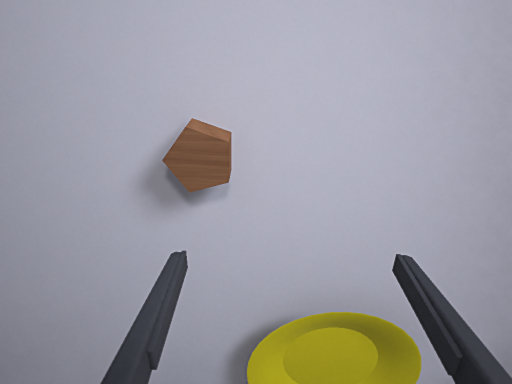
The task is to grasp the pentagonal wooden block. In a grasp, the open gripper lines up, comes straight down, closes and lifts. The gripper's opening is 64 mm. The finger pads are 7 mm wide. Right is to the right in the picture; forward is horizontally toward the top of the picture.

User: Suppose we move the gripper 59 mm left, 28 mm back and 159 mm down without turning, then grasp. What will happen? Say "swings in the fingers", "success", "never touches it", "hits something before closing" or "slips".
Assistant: success

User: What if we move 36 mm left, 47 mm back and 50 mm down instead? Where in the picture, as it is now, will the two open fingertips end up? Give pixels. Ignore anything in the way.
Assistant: (144, 269) and (269, 271)

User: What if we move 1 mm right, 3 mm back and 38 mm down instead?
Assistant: (207, 207) and (361, 209)

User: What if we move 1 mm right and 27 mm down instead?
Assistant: (204, 215) and (371, 217)
